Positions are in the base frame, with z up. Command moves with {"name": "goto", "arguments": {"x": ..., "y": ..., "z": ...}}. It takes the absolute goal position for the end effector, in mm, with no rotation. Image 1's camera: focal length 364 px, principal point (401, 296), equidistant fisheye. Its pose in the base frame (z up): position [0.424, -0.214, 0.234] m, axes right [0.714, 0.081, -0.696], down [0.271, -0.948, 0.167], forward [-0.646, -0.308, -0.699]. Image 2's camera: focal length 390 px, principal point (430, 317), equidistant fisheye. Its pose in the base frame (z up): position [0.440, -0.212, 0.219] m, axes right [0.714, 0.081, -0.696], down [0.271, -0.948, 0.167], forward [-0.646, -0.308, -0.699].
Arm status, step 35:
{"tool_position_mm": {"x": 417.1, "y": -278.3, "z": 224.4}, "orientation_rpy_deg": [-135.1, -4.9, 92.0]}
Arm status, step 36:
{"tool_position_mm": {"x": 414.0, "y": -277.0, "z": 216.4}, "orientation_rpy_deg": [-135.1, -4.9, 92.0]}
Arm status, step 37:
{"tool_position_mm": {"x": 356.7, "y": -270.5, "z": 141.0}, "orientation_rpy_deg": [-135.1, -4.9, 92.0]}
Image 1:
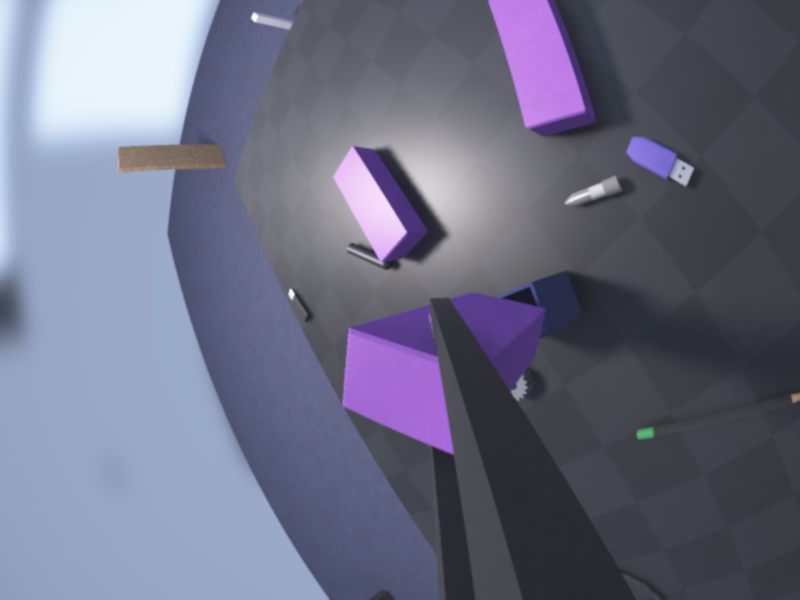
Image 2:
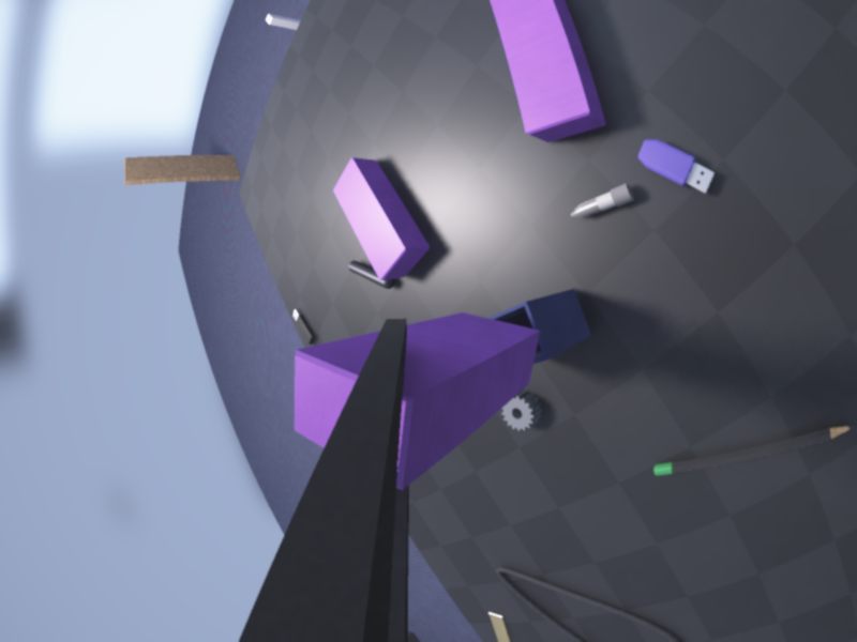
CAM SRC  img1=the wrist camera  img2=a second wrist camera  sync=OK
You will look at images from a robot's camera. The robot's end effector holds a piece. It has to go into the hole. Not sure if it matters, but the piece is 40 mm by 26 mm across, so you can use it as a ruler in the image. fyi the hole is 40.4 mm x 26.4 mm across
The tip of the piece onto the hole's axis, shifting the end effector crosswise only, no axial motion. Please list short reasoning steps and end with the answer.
Now at {"x": 356.7, "y": -270.5, "z": 141.0}
Move by {"x": -3.5, "y": -1.9, "z": 0.0}
x: 356.7 - 3.5 = 353.2
y: -270.5 - 1.9 = -272.4
z: 141.0 + 0.0 = 141.0
Final answer: {"name": "goto", "arguments": {"x": 353.2, "y": -272.4, "z": 141.0}}
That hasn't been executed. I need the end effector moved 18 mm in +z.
{"name": "goto", "arguments": {"x": 356.7, "y": -270.5, "z": 159.0}}
